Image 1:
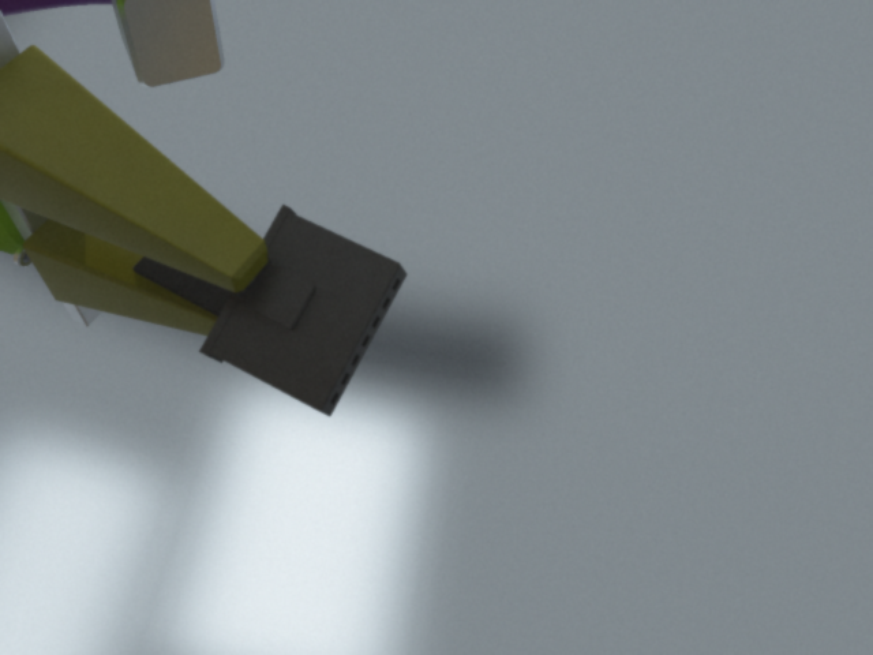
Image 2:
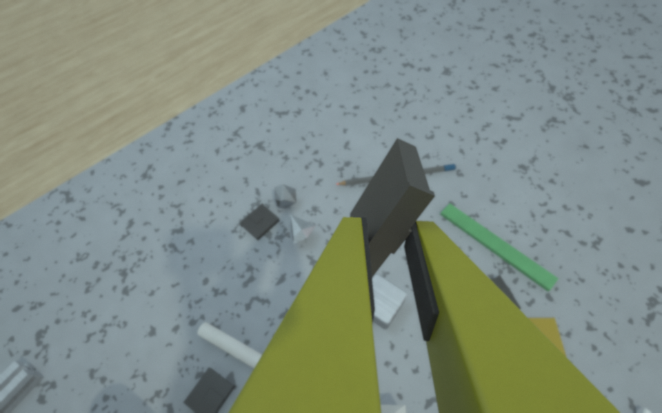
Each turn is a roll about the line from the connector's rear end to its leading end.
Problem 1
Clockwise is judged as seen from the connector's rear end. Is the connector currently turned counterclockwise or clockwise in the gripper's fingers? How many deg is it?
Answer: Clockwise, 22°
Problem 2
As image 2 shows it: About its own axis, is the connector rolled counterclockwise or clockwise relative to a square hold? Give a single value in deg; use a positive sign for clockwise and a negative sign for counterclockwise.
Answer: 22
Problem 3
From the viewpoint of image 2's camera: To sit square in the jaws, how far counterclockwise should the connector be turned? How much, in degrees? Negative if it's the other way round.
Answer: 22
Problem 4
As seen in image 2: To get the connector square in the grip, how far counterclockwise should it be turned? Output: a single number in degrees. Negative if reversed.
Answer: 22
